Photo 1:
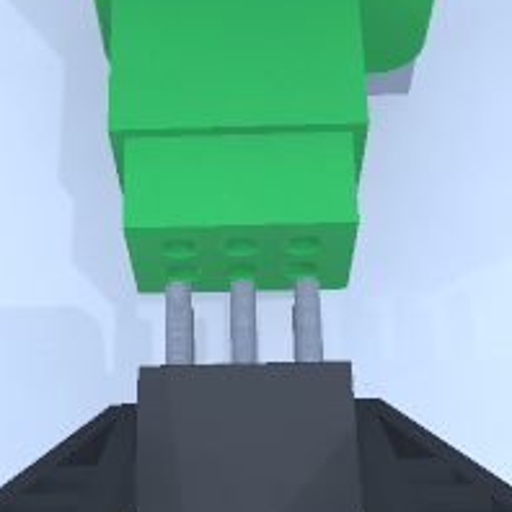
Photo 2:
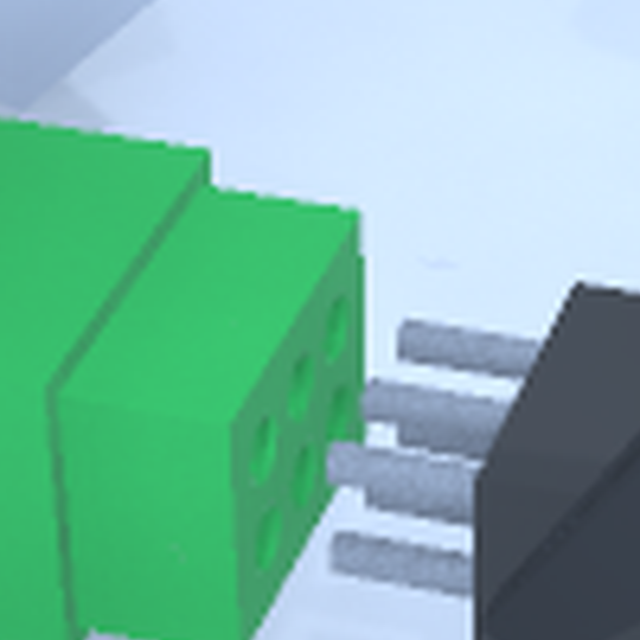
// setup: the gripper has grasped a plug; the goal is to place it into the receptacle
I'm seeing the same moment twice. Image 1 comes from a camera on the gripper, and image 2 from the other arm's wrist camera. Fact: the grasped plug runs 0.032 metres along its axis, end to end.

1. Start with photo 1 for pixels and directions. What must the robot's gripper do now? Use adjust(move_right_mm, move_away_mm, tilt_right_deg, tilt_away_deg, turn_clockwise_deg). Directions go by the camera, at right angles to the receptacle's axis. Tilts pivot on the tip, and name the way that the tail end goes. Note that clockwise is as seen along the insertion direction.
adjust(0.0, 0.0, 0, 0, 0)
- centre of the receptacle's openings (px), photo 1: (241, 260)
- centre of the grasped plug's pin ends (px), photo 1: (242, 296)
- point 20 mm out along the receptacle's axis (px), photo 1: (245, 409)
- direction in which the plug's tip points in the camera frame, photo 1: [-0.01, -0.89, 0.45]
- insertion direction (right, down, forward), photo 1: [-0.01, -0.89, 0.45]
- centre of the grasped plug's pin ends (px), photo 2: (368, 443)
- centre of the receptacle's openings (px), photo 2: (302, 431)
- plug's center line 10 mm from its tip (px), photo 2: (500, 467)
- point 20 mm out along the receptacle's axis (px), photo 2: (565, 478)
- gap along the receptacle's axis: 5 mm
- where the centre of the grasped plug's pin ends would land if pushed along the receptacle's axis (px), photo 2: (302, 431)
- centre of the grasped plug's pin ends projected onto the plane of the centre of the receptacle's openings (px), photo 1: (241, 260)
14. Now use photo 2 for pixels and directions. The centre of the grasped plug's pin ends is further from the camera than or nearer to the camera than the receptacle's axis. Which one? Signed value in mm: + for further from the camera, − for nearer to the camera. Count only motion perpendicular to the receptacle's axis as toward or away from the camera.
0
